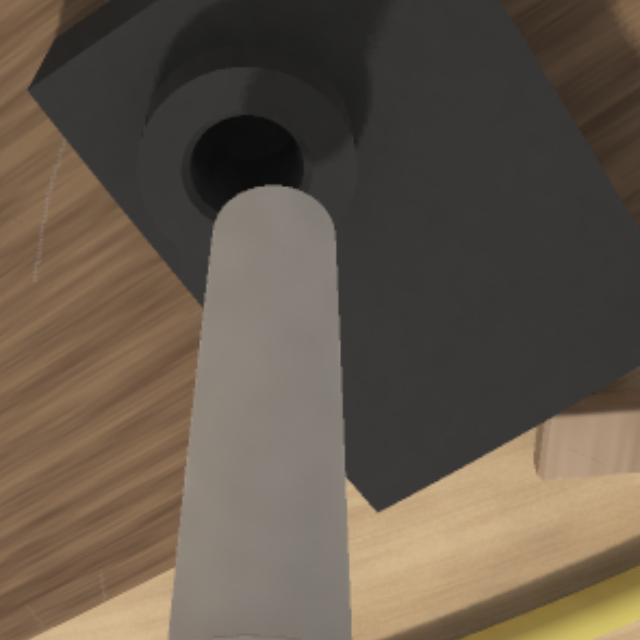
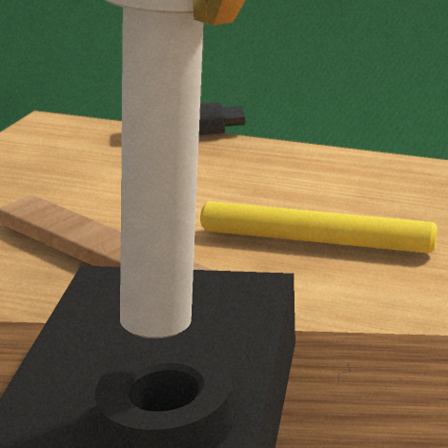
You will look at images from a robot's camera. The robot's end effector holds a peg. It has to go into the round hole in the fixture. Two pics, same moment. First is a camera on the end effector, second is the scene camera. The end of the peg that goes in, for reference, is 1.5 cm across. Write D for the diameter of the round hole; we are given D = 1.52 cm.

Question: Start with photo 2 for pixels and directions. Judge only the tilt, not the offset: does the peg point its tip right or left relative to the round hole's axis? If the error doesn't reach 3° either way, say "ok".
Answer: Left
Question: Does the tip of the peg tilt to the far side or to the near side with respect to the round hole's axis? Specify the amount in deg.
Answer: Near side, 3°
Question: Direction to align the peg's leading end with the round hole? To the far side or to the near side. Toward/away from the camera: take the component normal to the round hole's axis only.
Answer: Near side
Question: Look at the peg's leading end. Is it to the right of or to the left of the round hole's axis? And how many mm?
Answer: Left, 0.4 mm
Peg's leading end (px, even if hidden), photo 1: (274, 234)
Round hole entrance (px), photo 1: (246, 171)
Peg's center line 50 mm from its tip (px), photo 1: (263, 539)
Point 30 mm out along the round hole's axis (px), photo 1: (244, 282)
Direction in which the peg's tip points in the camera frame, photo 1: [0.00, -0.46, 0.89]
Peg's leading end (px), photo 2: (155, 322)
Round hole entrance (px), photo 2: (163, 386)
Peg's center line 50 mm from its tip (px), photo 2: (161, 99)
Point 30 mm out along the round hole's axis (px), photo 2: (152, 266)
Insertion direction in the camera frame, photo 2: [-0.01, 0.89, 0.45]
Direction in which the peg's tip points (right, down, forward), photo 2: [-0.10, 0.91, 0.39]
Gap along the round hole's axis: 13.9 mm
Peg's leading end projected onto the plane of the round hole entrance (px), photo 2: (160, 375)
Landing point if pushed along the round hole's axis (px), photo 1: (272, 187)
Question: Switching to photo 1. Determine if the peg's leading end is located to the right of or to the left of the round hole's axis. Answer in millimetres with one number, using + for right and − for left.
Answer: 3.5
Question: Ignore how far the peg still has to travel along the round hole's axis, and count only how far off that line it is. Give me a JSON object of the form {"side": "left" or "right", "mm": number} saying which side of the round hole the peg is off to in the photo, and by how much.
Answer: {"side": "right", "mm": 3.5}
